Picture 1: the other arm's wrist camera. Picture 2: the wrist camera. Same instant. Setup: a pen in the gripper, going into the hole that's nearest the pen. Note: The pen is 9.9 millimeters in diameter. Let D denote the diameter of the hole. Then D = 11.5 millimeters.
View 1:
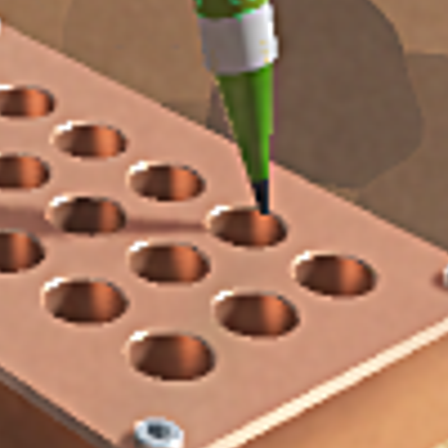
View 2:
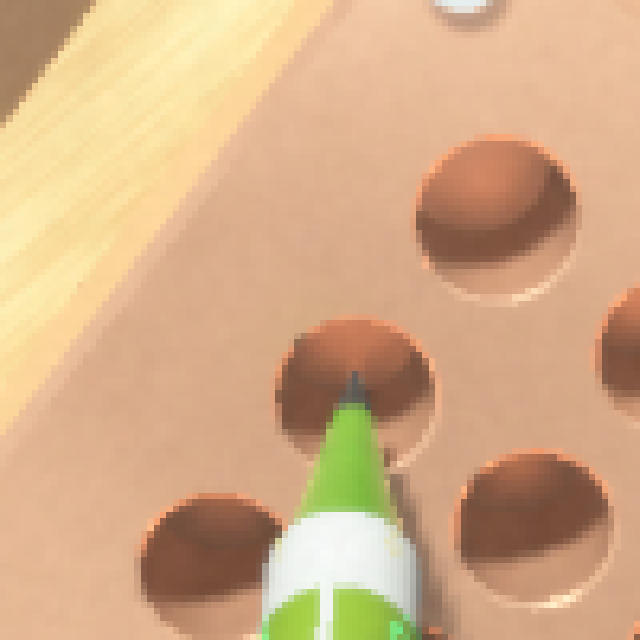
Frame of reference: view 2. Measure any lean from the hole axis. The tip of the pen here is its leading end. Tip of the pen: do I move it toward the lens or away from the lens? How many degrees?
Away from the lens, 16°
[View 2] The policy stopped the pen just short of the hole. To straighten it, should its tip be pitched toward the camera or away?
Its tip should be pitched away from the camera.
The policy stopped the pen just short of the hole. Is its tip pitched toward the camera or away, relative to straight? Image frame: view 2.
Its tip is pitched toward the camera.
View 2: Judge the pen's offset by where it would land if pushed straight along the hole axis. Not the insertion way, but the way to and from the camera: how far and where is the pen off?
2.2 mm too close to the camera
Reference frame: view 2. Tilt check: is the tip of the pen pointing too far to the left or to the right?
right
